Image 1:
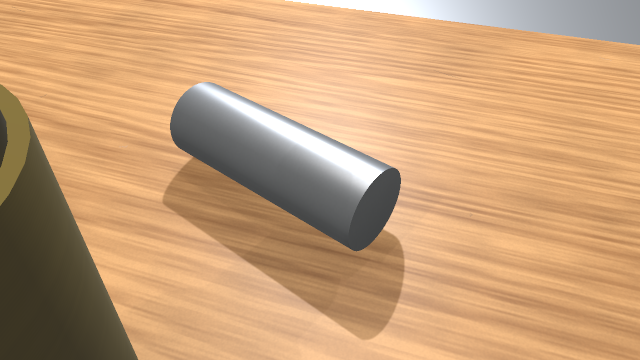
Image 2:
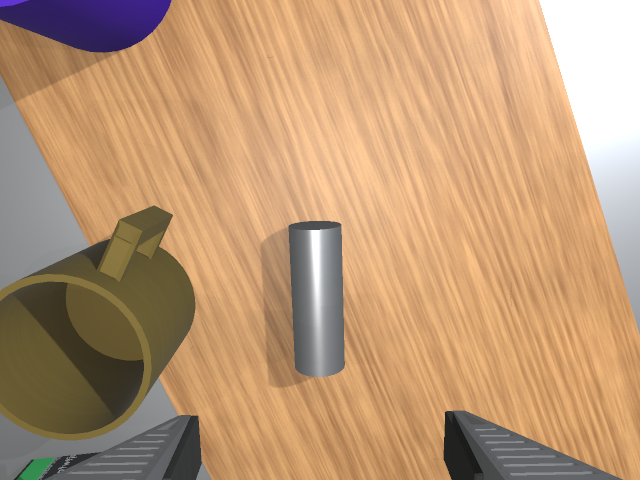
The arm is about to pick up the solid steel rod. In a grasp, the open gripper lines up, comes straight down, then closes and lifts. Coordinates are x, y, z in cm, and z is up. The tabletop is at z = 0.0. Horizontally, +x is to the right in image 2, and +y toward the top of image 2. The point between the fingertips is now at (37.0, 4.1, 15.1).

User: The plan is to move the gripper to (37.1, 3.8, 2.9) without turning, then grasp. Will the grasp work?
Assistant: No

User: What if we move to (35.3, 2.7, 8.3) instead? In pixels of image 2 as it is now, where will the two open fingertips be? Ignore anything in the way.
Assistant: (200, 380) and (370, 377)

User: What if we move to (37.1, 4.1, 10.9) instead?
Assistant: (226, 378) and (420, 374)

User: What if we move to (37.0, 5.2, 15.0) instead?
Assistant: (199, 405) and (444, 401)

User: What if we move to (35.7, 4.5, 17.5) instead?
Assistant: (132, 476) and (418, 471)

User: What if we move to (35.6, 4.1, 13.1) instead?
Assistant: (173, 407) and (391, 403)

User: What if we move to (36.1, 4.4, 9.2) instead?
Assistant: (211, 355) and (391, 352)
